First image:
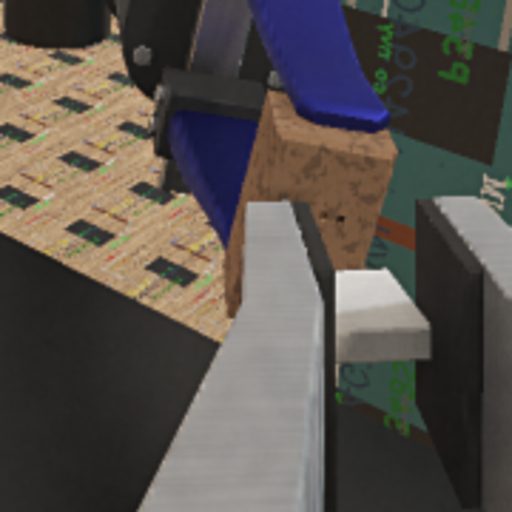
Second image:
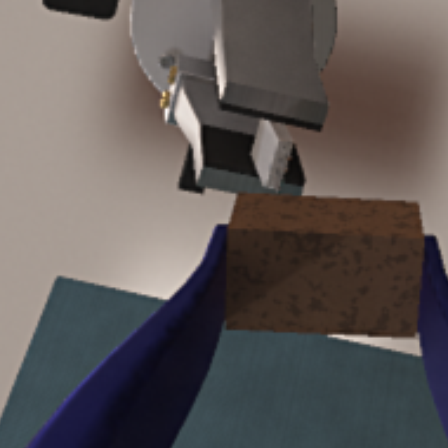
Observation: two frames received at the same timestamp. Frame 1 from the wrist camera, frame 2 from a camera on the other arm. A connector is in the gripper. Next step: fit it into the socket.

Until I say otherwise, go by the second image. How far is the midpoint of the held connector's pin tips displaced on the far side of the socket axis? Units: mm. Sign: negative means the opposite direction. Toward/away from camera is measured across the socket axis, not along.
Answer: -1.8
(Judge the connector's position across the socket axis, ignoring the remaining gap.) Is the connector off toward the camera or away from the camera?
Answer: toward the camera
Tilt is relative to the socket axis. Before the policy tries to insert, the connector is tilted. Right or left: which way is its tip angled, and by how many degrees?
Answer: Right, 14 degrees
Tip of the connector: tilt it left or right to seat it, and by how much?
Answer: Left by 14°
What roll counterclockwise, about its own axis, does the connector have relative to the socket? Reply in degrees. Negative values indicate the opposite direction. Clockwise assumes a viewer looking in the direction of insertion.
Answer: 13
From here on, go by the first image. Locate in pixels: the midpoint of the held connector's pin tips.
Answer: [331, 269]
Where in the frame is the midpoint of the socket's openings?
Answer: [315, 214]
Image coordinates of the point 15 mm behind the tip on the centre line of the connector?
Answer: [357, 311]
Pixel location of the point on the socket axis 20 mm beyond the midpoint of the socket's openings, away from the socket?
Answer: [334, 288]
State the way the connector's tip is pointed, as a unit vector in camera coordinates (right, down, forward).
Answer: [-0.06, -0.06, 1.00]
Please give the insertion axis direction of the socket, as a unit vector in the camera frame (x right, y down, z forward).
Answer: [-0.02, -0.29, 0.96]
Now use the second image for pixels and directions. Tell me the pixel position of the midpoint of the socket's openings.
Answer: [302, 238]
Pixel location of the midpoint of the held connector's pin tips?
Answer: [284, 175]
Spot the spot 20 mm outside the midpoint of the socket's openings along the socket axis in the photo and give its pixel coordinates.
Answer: [306, 195]
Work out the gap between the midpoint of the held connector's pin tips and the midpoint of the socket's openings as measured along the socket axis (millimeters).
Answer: 24.1
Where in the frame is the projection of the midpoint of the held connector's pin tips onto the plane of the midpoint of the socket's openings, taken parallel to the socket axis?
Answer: [275, 225]
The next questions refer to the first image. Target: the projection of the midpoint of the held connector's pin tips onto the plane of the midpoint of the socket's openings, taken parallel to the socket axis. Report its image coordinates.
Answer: [309, 182]
